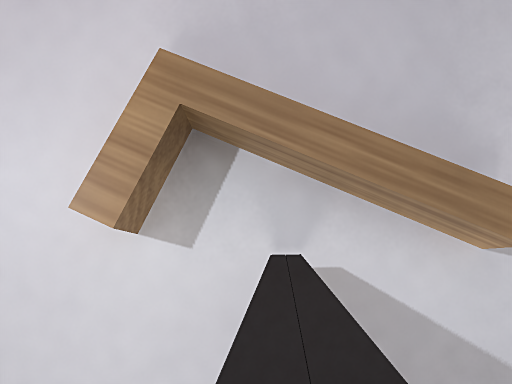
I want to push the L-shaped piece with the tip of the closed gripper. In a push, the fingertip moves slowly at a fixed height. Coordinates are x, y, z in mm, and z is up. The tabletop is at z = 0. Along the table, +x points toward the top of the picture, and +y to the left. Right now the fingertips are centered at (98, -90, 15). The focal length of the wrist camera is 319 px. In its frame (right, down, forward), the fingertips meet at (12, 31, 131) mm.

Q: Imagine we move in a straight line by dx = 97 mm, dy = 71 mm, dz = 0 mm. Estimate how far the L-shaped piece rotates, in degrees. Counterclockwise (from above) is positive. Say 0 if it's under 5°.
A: -14

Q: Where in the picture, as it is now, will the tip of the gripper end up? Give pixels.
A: (132, 60)

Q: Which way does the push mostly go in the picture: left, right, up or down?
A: up

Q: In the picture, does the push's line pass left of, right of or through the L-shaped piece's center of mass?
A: Left of it

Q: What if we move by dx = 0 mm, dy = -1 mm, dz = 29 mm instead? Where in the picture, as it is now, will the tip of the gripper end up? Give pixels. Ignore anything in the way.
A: (296, 269)

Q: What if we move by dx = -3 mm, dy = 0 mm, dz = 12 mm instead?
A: (287, 277)

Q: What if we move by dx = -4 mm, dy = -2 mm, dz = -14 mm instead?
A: (287, 277)

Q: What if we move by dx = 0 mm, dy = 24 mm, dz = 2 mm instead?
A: (225, 267)

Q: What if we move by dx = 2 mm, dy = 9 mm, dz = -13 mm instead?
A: (264, 261)
